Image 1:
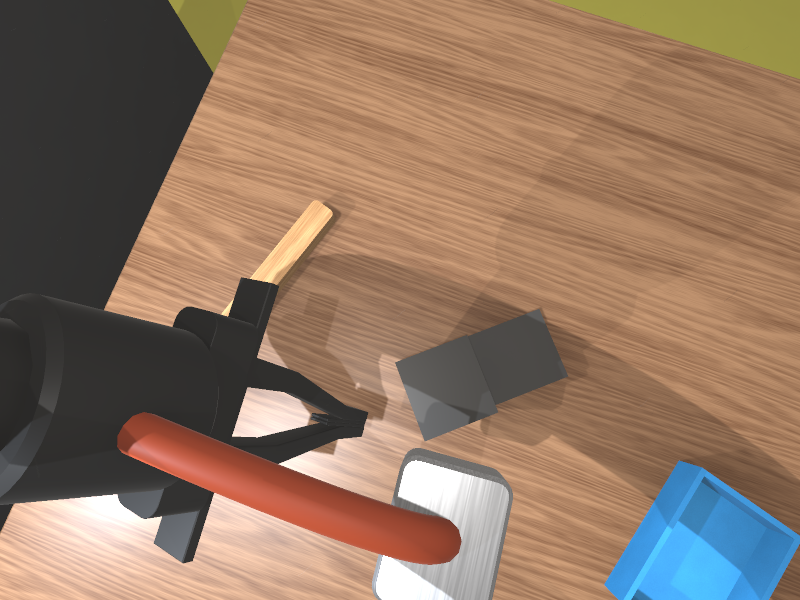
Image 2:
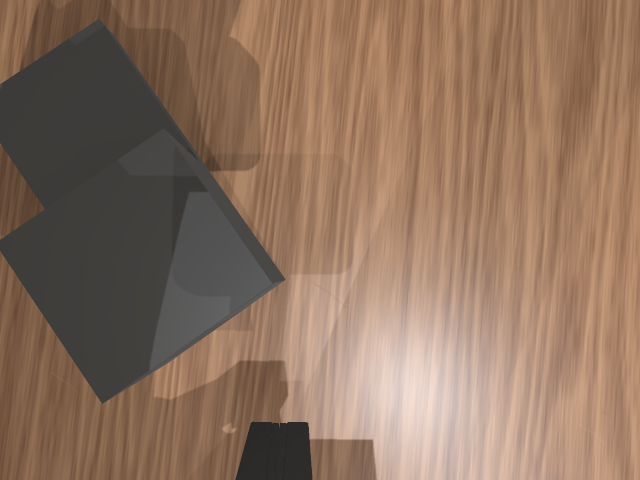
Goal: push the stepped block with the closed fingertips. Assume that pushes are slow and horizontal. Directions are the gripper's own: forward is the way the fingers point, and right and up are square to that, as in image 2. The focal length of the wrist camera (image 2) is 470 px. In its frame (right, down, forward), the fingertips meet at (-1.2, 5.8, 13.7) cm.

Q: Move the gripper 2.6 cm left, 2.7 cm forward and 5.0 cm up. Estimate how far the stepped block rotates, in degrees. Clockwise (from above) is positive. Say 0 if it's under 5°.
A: -11

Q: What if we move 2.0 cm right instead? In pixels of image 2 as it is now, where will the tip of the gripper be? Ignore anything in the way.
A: (348, 438)
